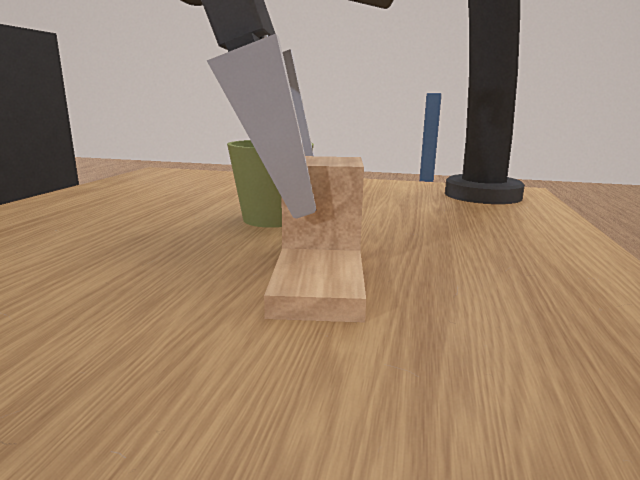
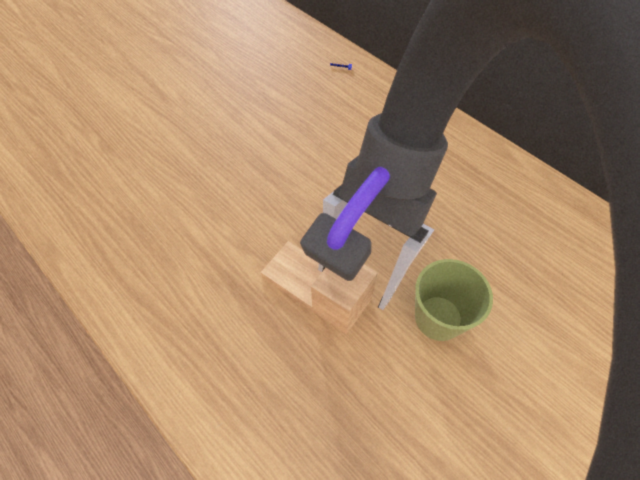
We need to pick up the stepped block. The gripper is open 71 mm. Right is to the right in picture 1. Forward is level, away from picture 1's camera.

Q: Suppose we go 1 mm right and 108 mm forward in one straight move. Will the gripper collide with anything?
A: Yes
